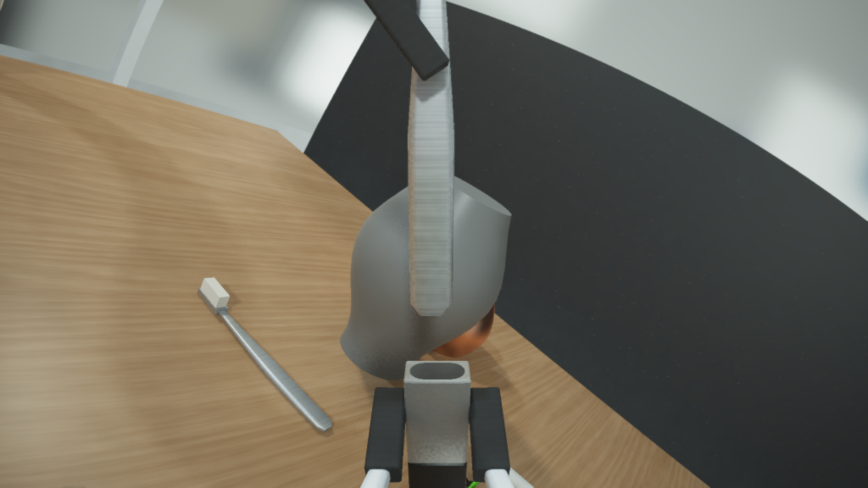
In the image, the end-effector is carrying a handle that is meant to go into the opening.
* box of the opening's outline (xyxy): [409, 362, 464, 379]
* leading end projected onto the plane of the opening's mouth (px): [431, 370]
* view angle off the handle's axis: 64°
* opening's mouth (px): [437, 370]
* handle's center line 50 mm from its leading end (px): [431, 150]
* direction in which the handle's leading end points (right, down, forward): [0.00, 0.96, 0.29]
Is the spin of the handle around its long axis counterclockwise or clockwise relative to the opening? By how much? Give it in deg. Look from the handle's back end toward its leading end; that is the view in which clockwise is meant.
0°
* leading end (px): [431, 313]
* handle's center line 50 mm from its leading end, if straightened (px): [430, 150]
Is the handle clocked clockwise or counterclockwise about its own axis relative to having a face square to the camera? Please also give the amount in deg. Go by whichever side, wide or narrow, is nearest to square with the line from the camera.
clockwise, 1°
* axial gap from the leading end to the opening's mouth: 21 mm
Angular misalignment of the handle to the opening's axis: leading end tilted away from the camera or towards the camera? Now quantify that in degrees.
0°
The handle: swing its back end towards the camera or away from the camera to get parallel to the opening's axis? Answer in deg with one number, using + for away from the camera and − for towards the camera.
0
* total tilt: 0°
